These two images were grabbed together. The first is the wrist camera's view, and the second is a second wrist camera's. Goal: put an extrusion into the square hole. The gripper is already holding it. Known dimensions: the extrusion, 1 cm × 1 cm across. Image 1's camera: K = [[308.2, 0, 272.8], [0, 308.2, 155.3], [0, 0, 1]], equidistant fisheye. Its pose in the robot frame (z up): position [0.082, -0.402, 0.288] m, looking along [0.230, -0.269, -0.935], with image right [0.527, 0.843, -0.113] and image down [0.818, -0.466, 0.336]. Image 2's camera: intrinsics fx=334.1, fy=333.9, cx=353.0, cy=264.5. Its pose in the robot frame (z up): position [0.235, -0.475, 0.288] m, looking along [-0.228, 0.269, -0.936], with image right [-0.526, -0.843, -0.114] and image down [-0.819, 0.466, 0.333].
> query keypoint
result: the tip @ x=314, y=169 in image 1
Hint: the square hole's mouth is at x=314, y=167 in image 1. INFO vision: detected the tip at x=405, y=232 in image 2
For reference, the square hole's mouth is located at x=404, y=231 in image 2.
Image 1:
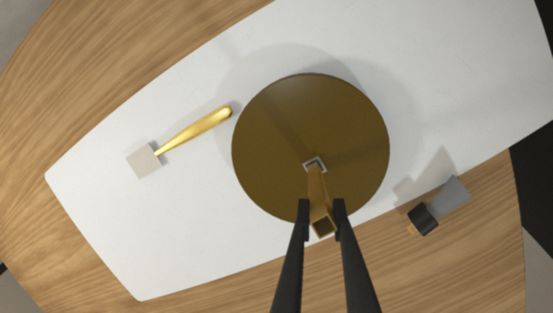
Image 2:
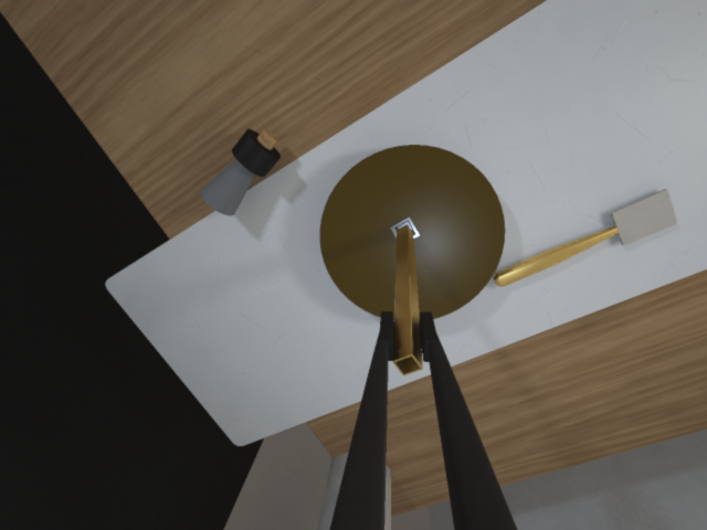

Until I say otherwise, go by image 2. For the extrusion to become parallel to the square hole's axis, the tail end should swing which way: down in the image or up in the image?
Up
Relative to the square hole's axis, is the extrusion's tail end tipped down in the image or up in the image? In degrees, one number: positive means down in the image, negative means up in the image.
11
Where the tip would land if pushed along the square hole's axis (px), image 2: x=405, y=231
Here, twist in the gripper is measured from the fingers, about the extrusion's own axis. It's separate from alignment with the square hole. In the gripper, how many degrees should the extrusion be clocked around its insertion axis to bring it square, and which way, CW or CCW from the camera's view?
29° CW
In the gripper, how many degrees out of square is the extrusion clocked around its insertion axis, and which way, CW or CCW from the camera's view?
29° CCW
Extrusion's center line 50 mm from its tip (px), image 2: x=405, y=263
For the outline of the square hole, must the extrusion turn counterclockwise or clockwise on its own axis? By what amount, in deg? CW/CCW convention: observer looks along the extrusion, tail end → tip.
Clockwise, 1°
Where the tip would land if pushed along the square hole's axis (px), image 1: x=314, y=167
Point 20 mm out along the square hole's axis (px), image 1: x=315, y=176
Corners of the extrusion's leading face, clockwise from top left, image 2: x=396, y=229, x=407, y=224, x=414, y=234, x=402, y=239
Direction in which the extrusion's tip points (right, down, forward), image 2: [0.12, -0.50, 0.86]
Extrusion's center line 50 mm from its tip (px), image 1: x=316, y=182
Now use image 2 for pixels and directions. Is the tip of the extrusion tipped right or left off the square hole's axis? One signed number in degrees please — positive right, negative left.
1
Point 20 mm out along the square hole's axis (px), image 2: x=405, y=237
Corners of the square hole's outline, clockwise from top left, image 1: x=306, y=165, x=317, y=159, x=323, y=169, x=312, y=175
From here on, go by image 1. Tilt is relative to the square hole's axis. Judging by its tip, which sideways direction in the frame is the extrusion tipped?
Left
